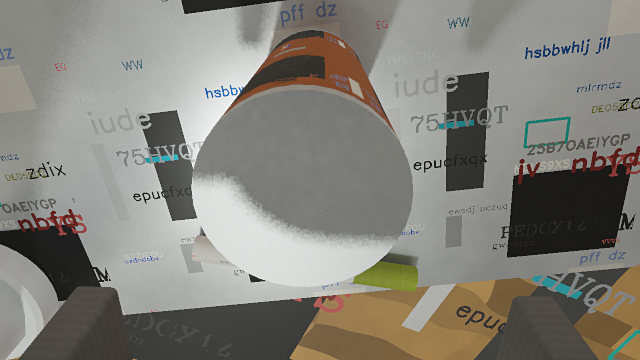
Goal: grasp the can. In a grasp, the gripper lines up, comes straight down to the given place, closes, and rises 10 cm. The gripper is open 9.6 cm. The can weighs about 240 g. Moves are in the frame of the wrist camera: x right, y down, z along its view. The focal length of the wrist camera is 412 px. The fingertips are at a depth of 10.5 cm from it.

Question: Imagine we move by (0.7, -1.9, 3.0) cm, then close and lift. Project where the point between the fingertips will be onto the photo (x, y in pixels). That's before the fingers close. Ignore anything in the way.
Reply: (338, 237)

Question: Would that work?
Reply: No.

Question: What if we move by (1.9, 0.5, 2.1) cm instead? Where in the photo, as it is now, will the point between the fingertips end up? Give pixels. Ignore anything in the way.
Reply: (378, 322)
